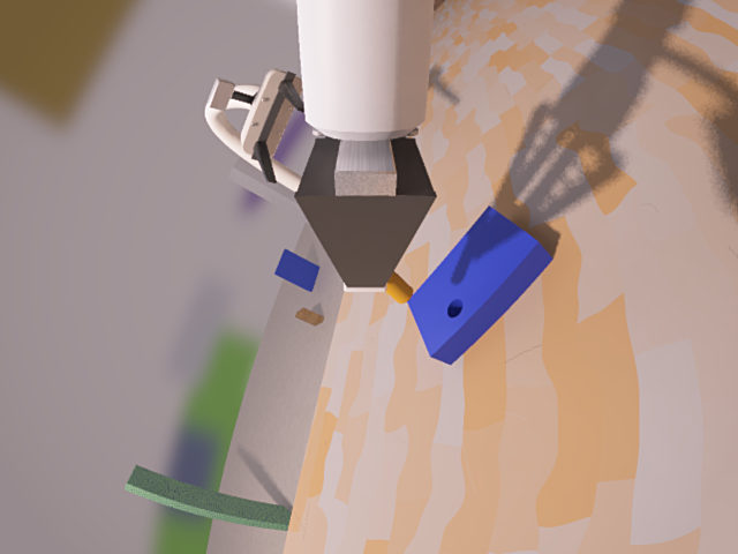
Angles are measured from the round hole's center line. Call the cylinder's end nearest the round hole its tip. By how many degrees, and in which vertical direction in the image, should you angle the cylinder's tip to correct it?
11.7° up
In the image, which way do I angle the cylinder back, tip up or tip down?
Tip up
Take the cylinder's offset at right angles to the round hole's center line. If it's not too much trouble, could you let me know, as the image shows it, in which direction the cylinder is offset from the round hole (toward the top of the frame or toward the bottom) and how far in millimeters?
Toward the bottom of the frame, 7.0 mm
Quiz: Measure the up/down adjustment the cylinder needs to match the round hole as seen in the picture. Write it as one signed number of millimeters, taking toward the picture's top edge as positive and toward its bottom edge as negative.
+7.0 mm
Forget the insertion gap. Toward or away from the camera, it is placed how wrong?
Too far away from the camera
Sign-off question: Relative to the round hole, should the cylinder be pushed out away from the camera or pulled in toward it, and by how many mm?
In toward the camera, 6.9 mm
